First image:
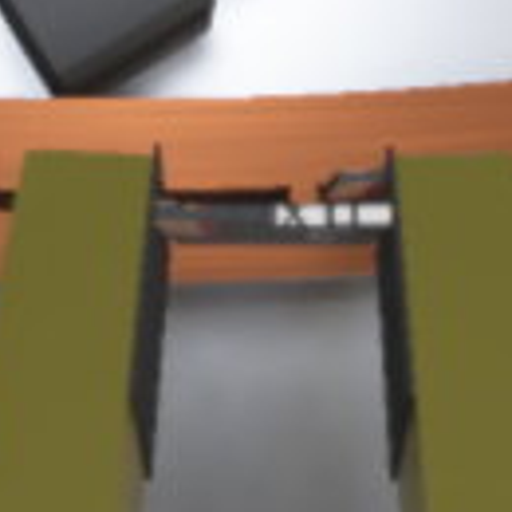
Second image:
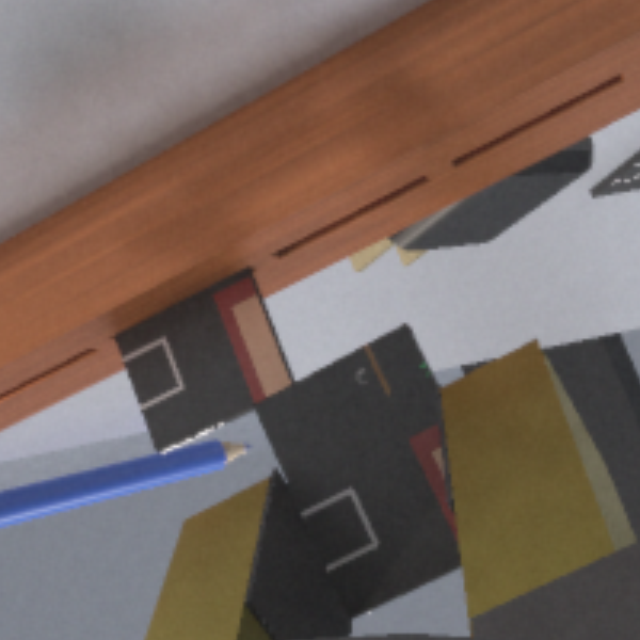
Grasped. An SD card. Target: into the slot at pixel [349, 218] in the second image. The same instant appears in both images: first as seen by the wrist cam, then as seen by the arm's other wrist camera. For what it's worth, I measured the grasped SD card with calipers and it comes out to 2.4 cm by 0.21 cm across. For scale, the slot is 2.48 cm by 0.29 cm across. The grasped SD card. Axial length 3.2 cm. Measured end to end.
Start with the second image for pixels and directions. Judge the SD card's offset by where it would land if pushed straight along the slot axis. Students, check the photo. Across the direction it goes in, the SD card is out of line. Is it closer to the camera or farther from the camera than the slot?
Closer

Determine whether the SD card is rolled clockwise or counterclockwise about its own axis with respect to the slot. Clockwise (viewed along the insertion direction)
clockwise

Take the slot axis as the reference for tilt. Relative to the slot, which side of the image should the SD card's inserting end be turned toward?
Right
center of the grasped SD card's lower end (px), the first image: [273, 239]
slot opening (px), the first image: [203, 200]
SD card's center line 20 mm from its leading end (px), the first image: [273, 225]
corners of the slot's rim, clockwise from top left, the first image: [117, 191], [289, 187], [290, 206], [117, 211]
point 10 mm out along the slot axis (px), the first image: [204, 192]
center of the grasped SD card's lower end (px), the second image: [329, 365]
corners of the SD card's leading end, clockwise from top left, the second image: [252, 404], [405, 322], [409, 324], [258, 405]
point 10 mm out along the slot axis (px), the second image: [375, 281]
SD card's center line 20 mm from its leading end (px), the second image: [392, 498]
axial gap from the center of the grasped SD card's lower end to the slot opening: 20 mm
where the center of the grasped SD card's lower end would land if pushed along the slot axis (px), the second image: [278, 234]
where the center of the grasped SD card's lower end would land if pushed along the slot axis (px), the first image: [264, 249]
